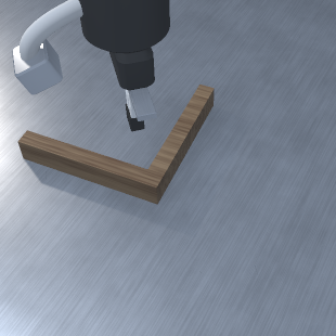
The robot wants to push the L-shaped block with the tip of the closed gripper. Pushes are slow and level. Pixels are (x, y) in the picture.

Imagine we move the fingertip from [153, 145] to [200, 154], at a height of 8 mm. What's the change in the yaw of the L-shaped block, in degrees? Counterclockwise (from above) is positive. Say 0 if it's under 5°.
-7
